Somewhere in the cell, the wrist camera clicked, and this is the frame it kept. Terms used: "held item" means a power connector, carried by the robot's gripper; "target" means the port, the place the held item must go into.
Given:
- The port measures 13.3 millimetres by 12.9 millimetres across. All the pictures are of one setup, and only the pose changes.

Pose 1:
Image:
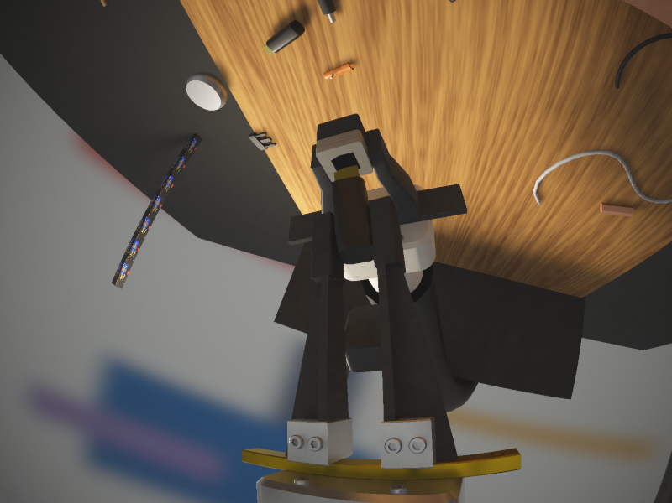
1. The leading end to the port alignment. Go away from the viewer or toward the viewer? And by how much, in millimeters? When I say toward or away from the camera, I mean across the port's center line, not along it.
toward, 1.9 mm
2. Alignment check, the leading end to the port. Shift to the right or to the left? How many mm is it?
left, 0.8 mm
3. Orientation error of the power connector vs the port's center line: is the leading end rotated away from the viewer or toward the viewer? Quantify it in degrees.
away, 1 degree

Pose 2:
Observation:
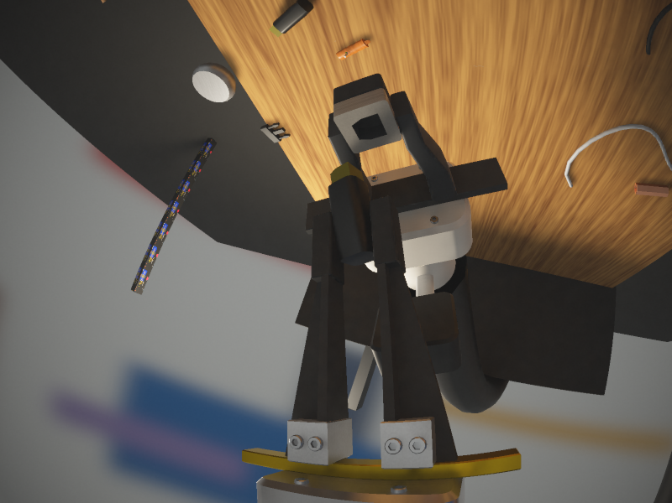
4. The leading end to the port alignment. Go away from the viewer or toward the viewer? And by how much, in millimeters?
toward, 26.4 mm
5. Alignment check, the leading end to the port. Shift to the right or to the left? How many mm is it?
right, 13.0 mm
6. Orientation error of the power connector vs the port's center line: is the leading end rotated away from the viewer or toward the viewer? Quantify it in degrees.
toward, 8 degrees
